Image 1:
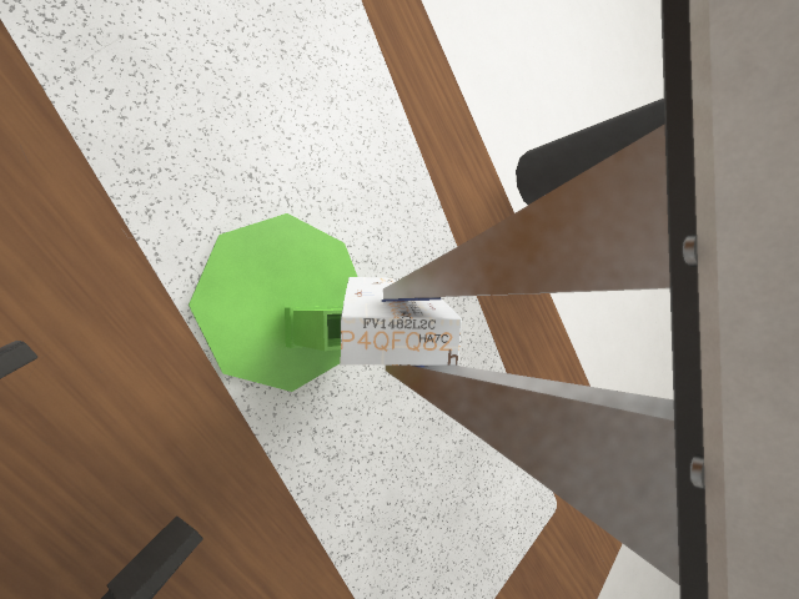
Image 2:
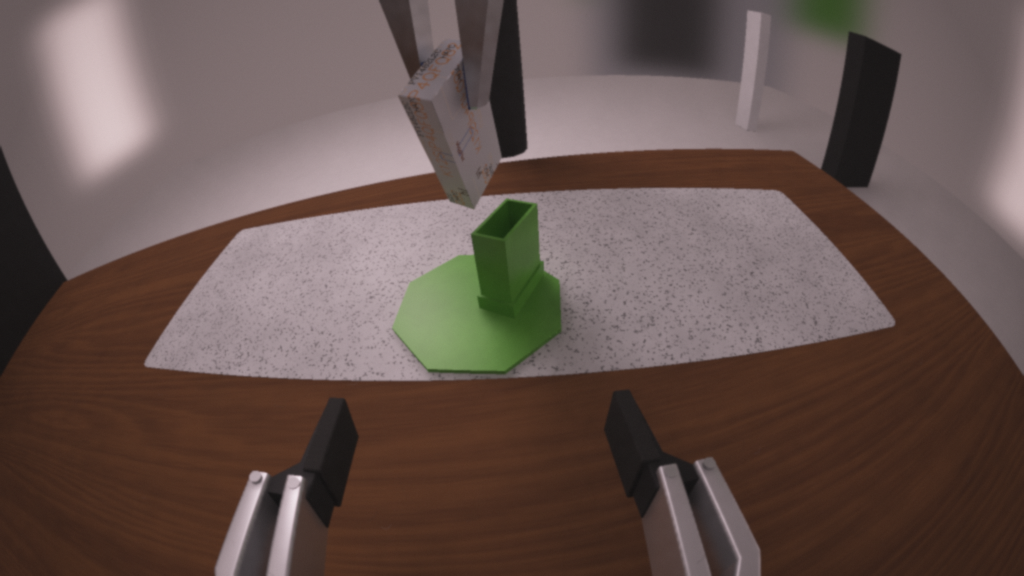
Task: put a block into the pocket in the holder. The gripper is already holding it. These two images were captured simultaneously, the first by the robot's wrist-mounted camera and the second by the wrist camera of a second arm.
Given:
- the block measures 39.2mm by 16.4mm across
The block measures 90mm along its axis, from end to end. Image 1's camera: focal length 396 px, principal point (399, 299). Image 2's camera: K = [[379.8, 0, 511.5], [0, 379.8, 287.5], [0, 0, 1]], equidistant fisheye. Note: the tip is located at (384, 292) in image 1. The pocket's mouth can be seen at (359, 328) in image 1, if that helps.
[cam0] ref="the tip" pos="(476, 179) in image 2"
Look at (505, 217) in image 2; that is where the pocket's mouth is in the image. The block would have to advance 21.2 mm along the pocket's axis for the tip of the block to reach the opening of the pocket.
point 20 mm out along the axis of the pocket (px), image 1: (377, 329)
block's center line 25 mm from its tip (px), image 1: (387, 301)
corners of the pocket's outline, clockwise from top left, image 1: (327, 314), (388, 311), (389, 341), (327, 347)
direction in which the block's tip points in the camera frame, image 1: [-0.10, -0.20, 0.98]
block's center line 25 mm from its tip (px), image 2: (468, 155)
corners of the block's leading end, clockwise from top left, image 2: (478, 151), (501, 158), (474, 209), (450, 202)
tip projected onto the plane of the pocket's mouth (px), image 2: (480, 209)
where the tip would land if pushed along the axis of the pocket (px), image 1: (365, 293)
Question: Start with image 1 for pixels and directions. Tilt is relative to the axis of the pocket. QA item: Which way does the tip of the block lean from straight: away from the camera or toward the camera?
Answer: The tip leans 29° away from the camera.
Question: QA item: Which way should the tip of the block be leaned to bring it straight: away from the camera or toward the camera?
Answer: The tip should be leaned 29° toward the camera.
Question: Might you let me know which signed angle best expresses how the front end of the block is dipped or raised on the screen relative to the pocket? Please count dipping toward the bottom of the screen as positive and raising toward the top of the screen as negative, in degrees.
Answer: -13°
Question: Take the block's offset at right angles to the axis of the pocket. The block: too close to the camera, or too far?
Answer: Too far
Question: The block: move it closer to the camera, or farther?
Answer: Closer
